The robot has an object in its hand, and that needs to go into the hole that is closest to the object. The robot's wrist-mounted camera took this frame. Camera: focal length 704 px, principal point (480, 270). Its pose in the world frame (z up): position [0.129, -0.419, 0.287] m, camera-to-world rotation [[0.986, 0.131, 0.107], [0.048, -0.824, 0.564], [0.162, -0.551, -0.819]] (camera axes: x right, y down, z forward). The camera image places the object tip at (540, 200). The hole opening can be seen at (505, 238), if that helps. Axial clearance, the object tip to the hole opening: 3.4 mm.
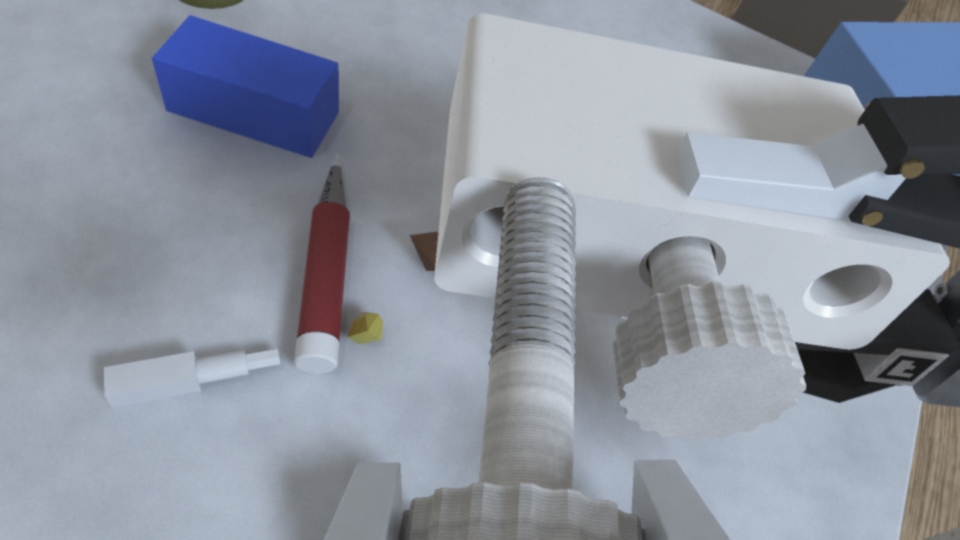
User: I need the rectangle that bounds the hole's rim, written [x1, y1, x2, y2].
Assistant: [470, 212, 541, 262]
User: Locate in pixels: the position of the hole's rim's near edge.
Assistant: (504, 212)
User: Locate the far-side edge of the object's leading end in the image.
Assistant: (539, 223)
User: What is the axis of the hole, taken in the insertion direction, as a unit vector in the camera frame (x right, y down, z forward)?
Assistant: [0.03, -0.75, 0.67]
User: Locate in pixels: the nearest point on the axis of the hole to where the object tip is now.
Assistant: (505, 248)
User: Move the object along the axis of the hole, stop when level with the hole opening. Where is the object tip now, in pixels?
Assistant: (539, 190)
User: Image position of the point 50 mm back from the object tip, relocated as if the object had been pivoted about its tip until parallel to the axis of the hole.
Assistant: (548, 396)
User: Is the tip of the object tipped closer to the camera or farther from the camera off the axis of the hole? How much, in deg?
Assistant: closer, 3.3 degrees
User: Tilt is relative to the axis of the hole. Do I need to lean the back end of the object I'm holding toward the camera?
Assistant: Yes.
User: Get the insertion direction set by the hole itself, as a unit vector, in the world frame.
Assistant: [0.00, 0.99, -0.13]
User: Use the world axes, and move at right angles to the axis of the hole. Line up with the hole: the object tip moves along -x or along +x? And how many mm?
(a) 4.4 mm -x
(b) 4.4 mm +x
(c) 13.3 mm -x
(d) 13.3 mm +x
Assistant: a
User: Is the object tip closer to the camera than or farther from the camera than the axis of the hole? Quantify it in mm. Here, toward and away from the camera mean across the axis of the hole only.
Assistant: closer, 15.1 mm
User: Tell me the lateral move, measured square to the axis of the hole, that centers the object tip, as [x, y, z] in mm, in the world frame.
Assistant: [-4.4, -2.1, -16.3]
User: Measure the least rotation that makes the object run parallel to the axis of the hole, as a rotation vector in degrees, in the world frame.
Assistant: [-4, 0, 3]
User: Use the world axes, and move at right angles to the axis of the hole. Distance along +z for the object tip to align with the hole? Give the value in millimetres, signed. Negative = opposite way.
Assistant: -16.3
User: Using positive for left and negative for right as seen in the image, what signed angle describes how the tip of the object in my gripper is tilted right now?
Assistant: -3.8°
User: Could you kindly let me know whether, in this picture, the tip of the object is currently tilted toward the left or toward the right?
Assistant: The tip is tilted toward the right.
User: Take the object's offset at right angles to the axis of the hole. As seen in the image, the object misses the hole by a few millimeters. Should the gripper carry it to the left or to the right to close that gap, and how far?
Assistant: To the left, 8.0 mm
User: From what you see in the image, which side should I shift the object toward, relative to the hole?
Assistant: The left
